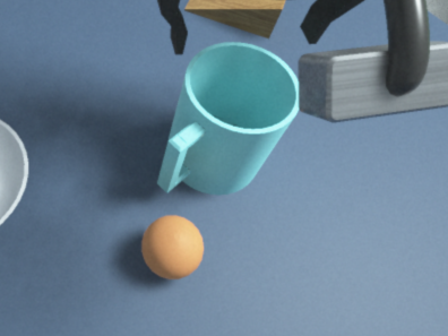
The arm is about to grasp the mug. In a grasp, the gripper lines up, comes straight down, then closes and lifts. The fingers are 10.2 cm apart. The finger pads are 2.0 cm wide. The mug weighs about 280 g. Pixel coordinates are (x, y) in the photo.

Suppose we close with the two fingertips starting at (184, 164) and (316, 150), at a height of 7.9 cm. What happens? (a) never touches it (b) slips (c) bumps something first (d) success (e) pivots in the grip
c
